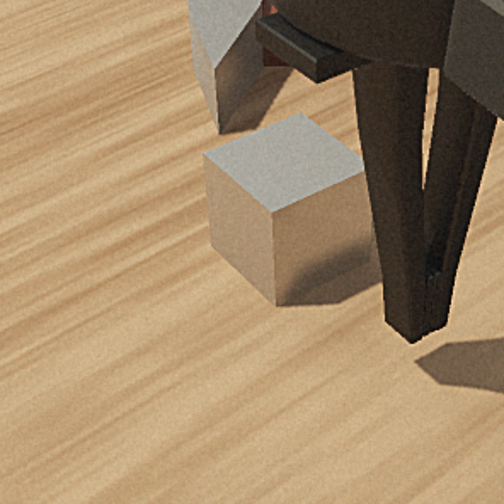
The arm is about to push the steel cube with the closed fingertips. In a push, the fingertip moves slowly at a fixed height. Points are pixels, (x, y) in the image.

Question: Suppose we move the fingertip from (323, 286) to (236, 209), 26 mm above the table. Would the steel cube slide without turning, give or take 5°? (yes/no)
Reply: no
